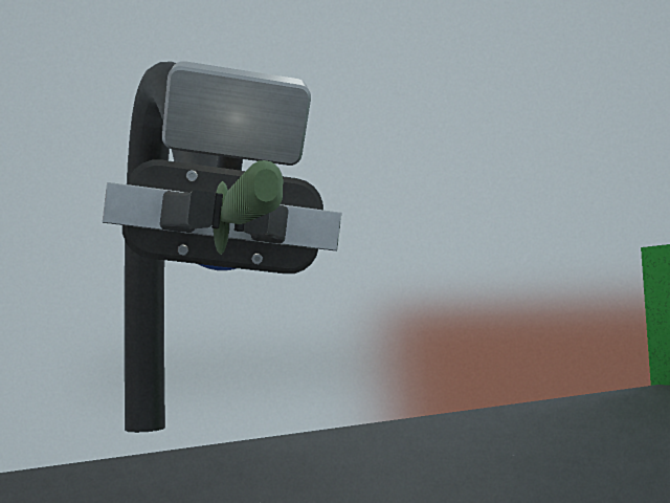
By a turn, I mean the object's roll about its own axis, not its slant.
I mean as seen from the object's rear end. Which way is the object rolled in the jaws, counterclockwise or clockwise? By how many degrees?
6° clockwise
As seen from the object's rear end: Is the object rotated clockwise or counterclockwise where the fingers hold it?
Clockwise
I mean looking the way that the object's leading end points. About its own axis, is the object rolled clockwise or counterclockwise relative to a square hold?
Clockwise
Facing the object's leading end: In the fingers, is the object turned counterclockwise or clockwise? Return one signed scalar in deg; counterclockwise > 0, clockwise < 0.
6
